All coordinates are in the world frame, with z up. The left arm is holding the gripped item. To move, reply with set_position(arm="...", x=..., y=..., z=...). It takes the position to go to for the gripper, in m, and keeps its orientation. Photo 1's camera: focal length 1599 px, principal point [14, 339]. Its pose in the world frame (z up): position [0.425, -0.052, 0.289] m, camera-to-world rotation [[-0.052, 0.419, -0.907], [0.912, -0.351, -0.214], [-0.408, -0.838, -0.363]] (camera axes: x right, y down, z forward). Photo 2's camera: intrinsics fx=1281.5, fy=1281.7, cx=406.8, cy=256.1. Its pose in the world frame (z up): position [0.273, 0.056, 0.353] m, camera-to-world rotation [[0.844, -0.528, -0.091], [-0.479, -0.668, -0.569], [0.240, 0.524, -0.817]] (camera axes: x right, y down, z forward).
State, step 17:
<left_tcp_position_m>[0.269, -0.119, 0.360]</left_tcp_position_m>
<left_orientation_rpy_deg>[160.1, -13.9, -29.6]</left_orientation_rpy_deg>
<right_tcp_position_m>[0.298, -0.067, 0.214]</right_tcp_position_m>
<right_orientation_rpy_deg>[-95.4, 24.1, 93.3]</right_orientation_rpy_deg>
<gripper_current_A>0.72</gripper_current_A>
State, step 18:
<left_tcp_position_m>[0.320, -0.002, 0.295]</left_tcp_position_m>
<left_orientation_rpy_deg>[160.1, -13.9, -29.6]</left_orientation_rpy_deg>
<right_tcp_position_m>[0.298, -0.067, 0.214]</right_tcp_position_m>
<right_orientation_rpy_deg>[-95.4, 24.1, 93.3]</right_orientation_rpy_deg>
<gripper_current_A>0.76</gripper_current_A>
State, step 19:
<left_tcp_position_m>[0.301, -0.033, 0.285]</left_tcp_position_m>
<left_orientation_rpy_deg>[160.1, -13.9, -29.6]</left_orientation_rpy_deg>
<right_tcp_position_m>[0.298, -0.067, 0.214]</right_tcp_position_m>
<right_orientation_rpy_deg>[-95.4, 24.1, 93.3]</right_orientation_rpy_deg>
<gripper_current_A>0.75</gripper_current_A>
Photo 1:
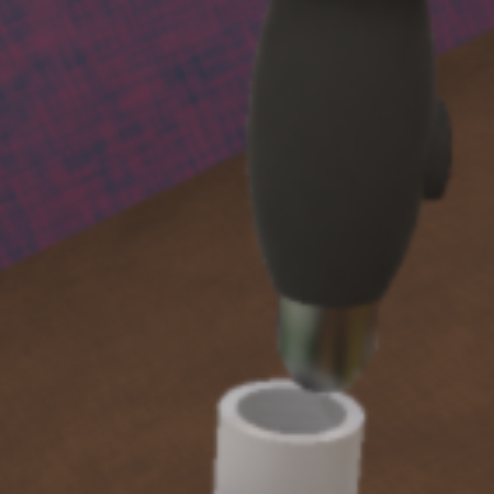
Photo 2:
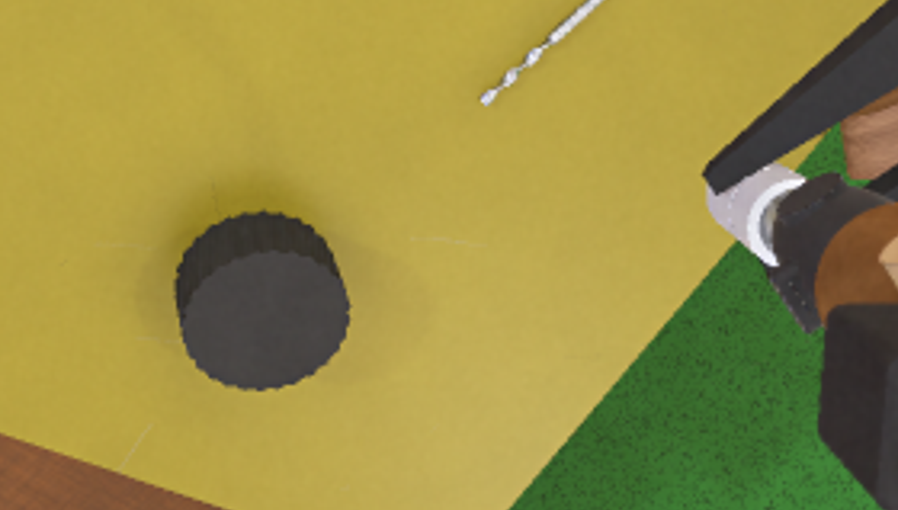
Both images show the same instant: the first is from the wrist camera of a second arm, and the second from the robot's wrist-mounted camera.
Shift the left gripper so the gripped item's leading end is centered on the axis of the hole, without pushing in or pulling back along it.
set_position(arm="left", x=0.301, y=-0.035, z=0.286)
